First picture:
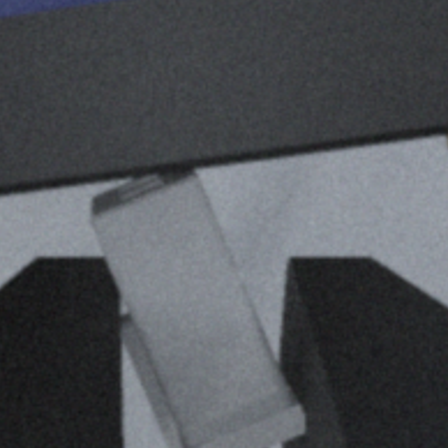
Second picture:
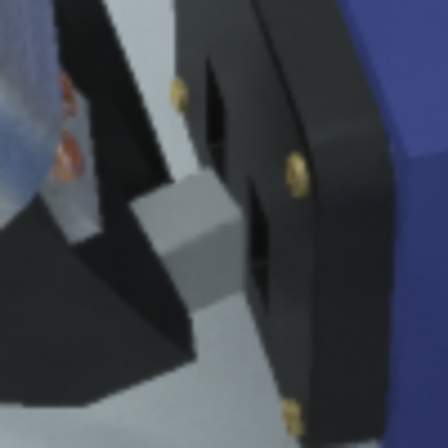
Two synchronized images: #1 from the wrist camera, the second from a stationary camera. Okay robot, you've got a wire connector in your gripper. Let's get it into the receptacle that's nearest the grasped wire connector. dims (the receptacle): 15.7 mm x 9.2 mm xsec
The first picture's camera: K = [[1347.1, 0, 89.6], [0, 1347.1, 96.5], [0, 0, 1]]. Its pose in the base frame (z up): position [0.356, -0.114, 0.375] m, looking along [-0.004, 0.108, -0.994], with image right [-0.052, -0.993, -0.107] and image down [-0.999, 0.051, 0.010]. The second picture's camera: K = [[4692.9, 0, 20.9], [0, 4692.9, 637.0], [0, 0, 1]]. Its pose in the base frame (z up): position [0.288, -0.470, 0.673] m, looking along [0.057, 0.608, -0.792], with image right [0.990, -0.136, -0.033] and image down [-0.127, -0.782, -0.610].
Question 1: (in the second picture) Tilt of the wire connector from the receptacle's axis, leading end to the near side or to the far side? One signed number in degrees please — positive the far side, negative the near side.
7
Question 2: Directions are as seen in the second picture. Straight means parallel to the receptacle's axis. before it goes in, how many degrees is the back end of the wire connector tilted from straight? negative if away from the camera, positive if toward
+7°
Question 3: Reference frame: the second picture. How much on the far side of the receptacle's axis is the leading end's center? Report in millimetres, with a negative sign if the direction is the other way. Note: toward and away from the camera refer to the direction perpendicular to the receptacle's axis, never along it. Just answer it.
2.6
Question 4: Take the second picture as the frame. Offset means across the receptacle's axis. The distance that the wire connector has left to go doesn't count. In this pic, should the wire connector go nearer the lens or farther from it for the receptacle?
Nearer
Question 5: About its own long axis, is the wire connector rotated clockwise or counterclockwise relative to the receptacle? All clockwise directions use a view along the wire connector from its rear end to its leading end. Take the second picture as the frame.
clockwise
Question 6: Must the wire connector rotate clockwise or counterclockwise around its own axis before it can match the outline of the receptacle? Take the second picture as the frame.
counterclockwise
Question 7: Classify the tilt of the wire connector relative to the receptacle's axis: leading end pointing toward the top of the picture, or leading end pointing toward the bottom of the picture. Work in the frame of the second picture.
up
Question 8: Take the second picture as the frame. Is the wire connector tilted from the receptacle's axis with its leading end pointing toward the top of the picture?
yes
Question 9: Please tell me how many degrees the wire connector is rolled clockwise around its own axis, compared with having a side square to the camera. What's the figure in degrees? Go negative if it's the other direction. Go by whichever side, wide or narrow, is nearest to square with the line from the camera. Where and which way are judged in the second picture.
-33
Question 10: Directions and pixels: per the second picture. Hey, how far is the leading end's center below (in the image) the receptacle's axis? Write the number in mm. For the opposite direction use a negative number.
-2.6
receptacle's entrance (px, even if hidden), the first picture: (181, 144)
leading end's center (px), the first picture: (139, 186)
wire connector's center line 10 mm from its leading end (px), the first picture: (189, 305)
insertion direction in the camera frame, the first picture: [-0.14, -0.99, 0.01]
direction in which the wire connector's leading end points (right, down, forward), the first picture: [-0.39, -0.92, -0.02]
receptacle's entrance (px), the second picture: (258, 245)
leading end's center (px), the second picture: (227, 228)
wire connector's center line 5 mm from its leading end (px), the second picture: (189, 245)
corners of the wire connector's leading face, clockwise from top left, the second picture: (209, 163), (245, 215), (245, 292), (210, 240)
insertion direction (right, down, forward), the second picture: [0.97, -0.20, 0.11]
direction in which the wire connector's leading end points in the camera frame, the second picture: [0.88, -0.42, 0.21]
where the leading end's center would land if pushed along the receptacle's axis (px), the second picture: (250, 223)
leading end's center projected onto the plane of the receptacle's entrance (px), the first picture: (134, 151)
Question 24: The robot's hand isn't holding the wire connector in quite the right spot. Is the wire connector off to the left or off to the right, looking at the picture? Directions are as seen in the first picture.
It's off to the left.
